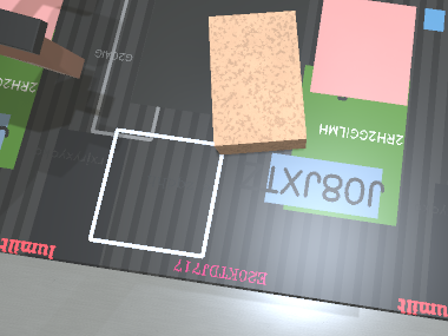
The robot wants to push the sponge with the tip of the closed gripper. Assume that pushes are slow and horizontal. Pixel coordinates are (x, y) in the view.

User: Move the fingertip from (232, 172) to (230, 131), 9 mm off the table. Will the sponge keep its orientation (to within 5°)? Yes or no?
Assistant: No
